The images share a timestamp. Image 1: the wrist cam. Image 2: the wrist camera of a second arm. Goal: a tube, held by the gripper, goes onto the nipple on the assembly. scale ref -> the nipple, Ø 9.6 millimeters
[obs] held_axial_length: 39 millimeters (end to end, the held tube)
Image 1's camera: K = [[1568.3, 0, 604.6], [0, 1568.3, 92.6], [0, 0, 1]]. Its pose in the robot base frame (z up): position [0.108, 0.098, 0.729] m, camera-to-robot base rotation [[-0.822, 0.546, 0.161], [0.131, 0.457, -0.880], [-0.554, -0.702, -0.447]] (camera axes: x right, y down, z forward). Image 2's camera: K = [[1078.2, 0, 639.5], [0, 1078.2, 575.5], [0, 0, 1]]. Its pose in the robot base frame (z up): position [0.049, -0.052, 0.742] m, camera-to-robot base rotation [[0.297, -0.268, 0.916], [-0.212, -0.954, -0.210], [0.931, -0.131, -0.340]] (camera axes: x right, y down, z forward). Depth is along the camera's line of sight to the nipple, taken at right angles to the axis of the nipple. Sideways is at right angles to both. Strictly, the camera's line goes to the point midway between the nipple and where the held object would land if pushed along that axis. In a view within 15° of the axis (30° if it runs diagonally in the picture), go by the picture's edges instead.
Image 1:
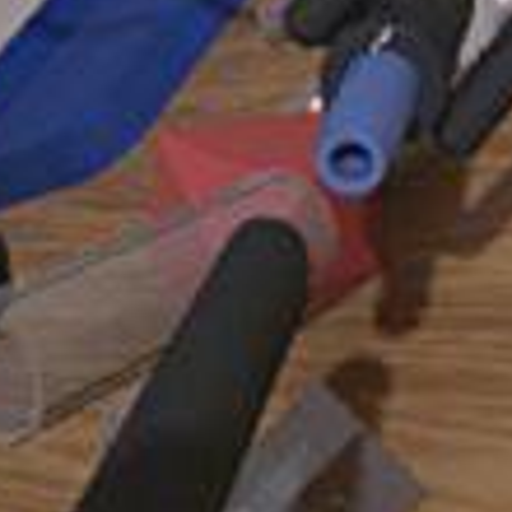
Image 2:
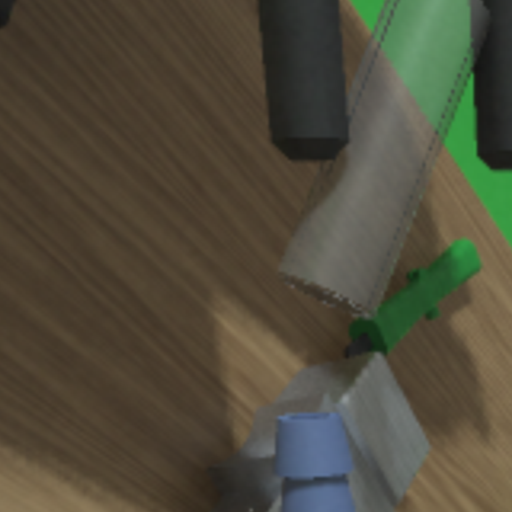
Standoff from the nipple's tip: 14 mm
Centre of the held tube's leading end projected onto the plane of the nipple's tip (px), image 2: [335, 412]
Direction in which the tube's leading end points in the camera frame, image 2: [-0.37, 0.93, 0.00]

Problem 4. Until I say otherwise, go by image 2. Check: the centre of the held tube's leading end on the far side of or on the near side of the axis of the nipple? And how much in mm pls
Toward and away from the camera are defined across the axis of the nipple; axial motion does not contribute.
Far side, 3 mm

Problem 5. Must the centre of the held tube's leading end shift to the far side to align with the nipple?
No

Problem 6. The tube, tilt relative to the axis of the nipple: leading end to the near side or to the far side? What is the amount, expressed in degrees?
Near side, 9 deg

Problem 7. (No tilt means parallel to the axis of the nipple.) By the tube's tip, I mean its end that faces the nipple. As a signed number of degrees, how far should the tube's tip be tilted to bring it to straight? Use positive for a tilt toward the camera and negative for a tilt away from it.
-9°
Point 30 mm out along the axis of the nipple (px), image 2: [284, 151]
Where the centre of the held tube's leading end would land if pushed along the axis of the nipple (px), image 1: [313, 177]

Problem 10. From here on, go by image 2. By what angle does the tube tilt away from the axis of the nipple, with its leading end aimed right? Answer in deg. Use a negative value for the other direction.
-26

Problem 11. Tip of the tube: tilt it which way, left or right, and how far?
26° to the right
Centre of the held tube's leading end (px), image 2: [325, 297]
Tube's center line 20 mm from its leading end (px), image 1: [153, 293]
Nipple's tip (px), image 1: [350, 162]
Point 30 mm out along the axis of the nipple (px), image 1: [302, 274]
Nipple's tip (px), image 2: [309, 416]

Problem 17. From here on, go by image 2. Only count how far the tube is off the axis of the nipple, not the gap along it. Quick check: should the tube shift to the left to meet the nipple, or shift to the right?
It should shift to the left.

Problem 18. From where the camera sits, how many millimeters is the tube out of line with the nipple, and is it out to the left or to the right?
3 mm, to the right
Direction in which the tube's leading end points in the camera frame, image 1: [0.45, -0.24, 0.86]
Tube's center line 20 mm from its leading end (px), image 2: [386, 144]
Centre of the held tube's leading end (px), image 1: [290, 224]
